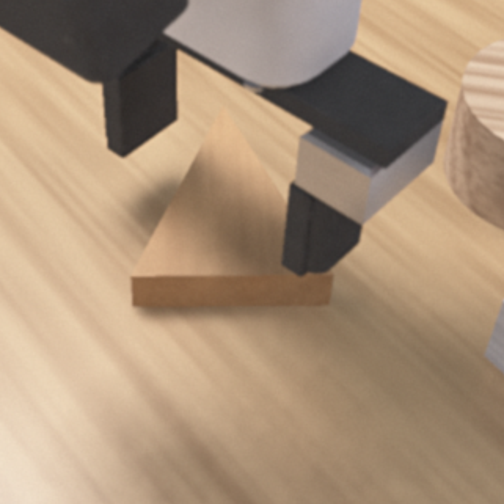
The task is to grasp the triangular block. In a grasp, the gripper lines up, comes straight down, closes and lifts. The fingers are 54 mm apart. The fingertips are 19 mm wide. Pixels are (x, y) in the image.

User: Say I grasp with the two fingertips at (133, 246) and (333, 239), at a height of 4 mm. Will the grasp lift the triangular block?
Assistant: Yes
